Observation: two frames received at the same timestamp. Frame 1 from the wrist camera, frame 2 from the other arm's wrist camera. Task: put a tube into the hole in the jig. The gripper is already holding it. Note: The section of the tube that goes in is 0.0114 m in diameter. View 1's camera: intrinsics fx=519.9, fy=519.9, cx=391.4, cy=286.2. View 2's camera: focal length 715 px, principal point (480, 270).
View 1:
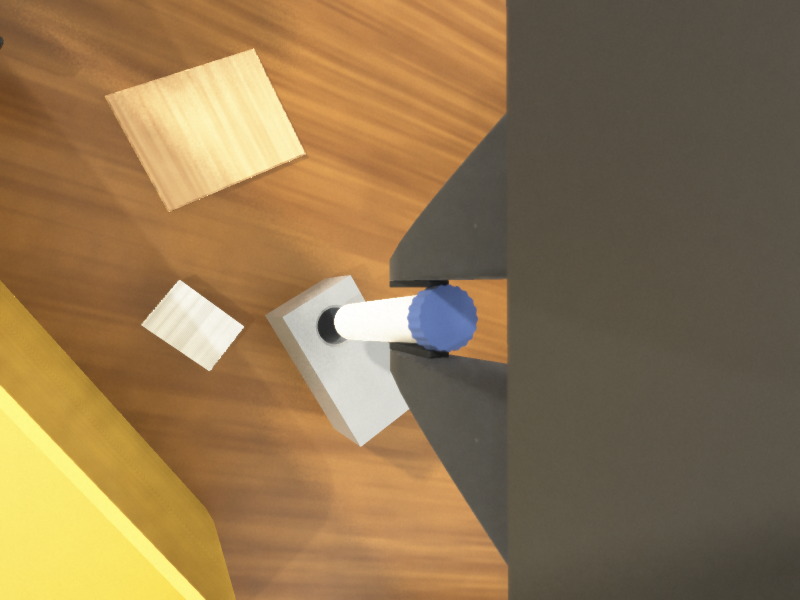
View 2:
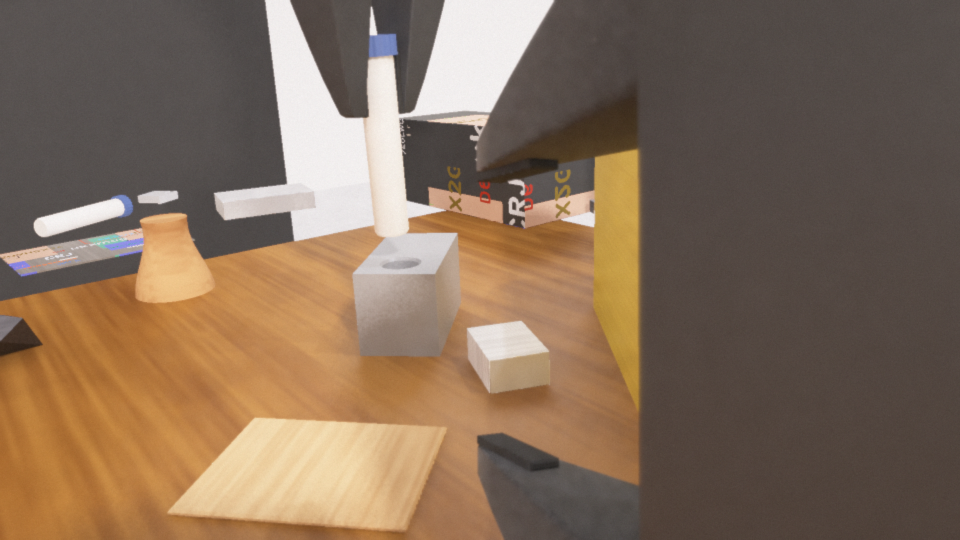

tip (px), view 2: (392, 232)
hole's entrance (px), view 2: (400, 263)
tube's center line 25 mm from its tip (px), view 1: (380, 320)
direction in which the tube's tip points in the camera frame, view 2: [0.05, 0.94, 0.34]
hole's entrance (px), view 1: (336, 325)
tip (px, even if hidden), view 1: (350, 321)
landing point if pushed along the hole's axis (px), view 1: (339, 320)
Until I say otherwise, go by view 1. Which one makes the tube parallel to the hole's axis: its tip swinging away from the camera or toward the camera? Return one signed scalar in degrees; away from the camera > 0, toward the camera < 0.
-1
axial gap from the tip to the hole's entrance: 1.10 cm
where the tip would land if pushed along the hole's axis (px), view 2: (394, 263)
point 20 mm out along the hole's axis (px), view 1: (357, 328)
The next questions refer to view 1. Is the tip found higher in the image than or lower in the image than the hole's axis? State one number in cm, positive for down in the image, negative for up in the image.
-0.19
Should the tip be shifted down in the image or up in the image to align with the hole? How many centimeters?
0.19 cm down
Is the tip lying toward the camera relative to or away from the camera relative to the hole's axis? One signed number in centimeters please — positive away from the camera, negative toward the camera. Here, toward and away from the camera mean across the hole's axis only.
0.09
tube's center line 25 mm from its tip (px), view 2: (384, 158)
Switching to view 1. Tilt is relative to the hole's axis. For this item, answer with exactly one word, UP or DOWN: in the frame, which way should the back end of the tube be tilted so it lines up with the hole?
DOWN
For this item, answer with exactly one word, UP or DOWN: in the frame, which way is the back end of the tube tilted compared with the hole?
UP
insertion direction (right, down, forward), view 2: [0.04, 0.95, 0.30]
